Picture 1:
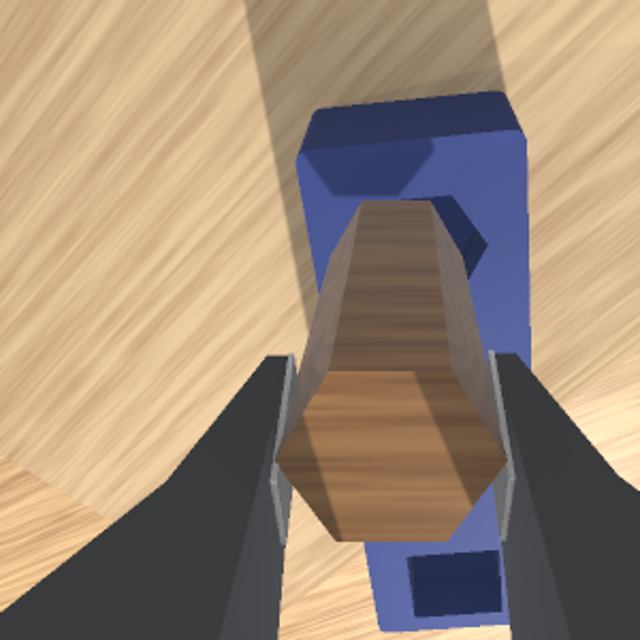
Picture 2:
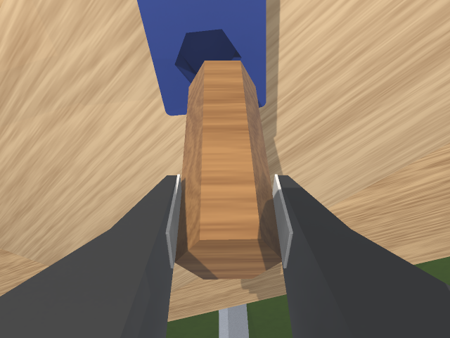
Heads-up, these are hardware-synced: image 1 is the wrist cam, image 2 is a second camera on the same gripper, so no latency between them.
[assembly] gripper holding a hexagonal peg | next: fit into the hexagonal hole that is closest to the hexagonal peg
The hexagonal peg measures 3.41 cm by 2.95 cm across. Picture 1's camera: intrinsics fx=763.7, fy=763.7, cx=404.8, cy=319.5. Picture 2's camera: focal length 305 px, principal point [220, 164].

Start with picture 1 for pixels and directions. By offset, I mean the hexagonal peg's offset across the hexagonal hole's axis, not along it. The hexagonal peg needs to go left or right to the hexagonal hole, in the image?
Right
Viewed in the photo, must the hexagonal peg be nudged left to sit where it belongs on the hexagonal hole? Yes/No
No
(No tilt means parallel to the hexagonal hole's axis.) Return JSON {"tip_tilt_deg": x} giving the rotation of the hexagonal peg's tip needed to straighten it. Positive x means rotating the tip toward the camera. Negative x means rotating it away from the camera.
{"tip_tilt_deg": 7}
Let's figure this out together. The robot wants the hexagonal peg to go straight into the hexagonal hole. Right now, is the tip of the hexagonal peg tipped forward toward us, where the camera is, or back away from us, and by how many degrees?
Back away from us, 7 degrees.
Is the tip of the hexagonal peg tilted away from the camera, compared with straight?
Yes
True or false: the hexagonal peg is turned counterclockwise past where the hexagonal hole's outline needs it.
False
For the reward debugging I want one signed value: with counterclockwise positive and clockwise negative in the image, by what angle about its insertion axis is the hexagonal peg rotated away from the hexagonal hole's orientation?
-6°
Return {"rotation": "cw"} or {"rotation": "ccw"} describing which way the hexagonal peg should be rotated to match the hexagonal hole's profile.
{"rotation": "ccw"}
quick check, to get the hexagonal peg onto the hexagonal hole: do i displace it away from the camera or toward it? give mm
away from the camera, 7 mm
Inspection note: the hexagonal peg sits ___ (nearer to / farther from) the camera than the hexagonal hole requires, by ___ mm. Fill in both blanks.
Nearer to, 7 mm
